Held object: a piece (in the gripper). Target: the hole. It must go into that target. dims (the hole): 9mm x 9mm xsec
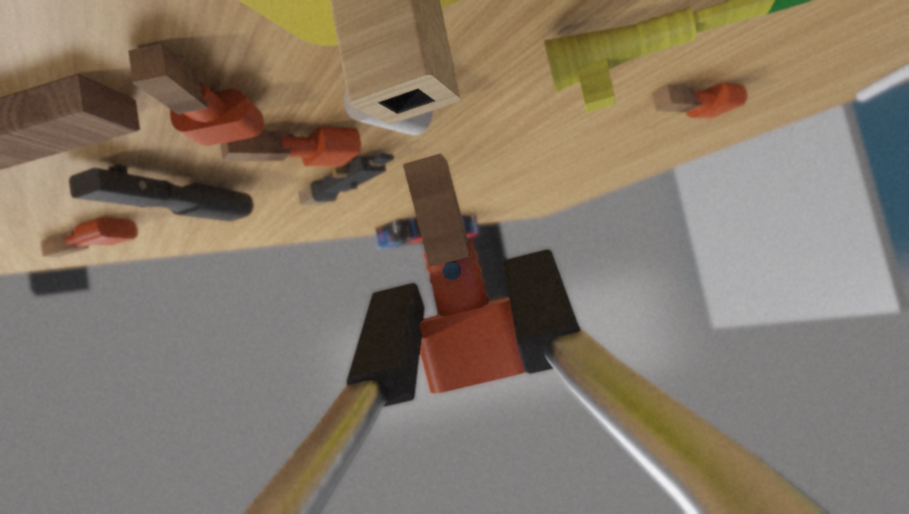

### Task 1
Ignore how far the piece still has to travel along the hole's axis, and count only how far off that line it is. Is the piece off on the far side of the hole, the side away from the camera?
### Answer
No

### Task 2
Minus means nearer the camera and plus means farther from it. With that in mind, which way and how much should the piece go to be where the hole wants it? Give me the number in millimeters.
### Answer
+1.6 mm

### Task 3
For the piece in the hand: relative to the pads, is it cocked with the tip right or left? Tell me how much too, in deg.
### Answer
0.6° left

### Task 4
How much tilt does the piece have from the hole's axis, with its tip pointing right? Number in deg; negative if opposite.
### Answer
-3.4

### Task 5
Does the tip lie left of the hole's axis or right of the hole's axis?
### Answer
right

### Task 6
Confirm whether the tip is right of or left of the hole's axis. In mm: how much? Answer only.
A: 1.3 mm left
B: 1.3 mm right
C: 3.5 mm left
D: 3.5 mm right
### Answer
B

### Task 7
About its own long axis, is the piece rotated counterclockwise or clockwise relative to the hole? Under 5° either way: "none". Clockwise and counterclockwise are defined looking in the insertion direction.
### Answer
clockwise

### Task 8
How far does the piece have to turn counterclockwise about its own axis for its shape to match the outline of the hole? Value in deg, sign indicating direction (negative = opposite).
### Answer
12.8

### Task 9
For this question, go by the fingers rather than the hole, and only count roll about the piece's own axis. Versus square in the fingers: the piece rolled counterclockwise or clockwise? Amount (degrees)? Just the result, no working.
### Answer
0.0°

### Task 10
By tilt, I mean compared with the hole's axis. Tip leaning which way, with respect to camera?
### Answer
Toward the camera.

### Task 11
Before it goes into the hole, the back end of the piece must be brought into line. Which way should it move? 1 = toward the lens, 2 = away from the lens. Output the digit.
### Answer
1

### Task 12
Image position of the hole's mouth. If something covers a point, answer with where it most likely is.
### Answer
(407, 101)

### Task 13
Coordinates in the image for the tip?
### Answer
(425, 161)

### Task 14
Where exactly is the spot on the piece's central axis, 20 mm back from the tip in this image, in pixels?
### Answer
(449, 252)

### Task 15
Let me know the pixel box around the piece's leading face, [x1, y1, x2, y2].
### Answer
[403, 153, 445, 168]

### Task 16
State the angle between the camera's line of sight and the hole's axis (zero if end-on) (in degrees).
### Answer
69.0

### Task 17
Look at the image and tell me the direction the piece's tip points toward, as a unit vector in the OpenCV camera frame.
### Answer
[-0.25, -0.97, 0.02]

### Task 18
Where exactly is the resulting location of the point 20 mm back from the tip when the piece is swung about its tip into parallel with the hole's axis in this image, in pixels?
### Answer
(443, 253)

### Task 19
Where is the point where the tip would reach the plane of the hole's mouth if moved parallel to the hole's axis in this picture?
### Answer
(412, 98)
